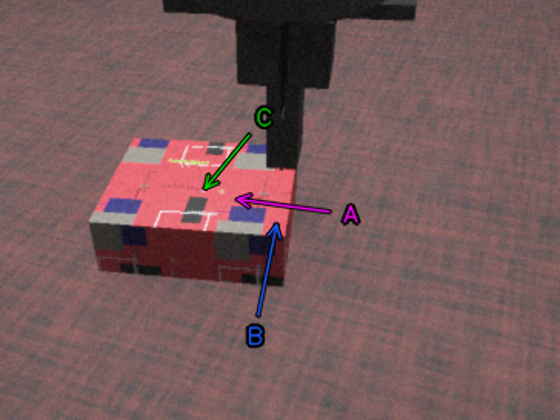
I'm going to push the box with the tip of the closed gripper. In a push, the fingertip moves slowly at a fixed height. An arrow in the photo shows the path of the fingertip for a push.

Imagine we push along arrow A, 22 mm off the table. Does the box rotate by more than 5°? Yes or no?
No
